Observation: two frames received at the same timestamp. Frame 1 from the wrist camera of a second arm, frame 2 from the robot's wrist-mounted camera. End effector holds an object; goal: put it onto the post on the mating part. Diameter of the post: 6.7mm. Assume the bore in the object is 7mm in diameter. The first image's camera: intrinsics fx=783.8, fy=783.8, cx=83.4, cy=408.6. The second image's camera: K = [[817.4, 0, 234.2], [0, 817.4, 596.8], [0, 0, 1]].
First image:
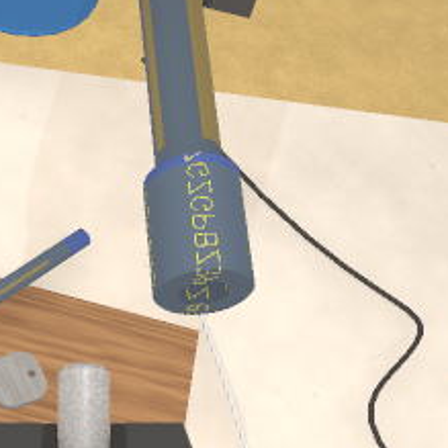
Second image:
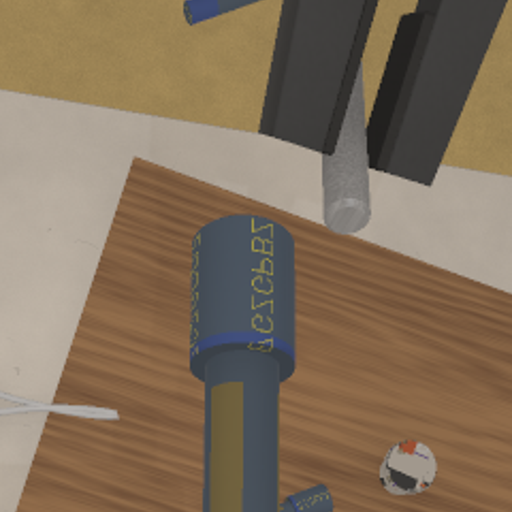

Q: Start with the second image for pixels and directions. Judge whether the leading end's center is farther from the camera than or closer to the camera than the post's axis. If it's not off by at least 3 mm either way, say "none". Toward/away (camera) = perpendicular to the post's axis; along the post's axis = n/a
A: Closer

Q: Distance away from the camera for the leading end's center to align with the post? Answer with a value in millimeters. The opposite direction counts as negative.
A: 7

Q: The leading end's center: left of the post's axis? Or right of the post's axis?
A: Left

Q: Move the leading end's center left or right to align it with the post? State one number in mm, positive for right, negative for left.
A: 14

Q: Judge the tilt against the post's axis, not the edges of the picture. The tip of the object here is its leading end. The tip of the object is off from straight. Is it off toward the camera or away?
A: toward

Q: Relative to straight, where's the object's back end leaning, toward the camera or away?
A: It's leaning away from the camera.
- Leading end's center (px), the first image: (203,293)
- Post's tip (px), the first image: (83,367)
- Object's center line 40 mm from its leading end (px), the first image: (176,55)
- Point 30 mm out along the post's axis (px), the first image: (83,157)
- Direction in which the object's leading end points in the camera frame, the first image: [0.05, 0.95, -0.32]
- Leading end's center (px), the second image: (243,245)
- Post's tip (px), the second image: (347,220)
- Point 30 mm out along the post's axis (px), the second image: (355,401)
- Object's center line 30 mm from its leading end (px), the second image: (241,461)
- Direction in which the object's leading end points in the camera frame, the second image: [0.01, -0.98, 0.18]
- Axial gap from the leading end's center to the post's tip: 10 mm
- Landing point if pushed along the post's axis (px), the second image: (243,187)
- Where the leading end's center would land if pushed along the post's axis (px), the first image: (205,366)

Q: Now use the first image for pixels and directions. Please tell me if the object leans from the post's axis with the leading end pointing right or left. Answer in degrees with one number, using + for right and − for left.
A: 4

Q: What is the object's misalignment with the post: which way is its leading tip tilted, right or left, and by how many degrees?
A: Right, 4 degrees
